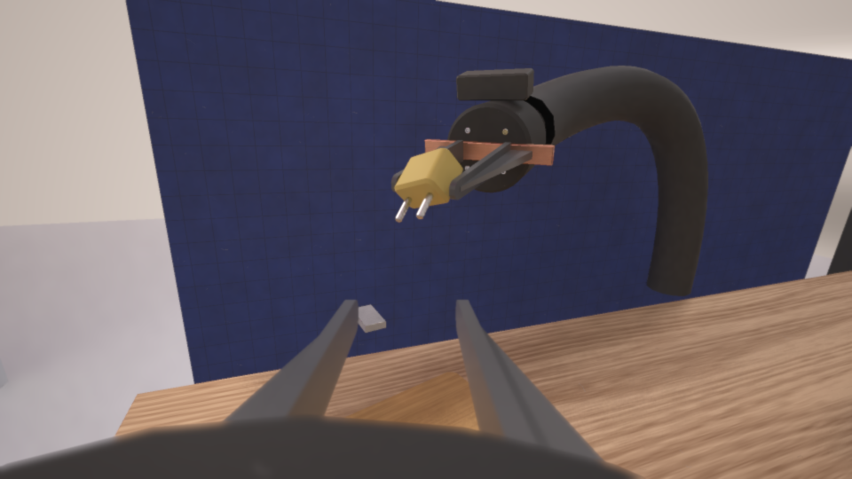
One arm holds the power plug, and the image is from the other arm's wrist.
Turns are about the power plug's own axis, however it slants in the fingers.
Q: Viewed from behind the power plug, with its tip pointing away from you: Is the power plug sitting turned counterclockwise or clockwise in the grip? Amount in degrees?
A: clockwise, 22 degrees
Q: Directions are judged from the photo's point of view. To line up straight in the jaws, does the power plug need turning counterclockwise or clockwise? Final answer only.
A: clockwise
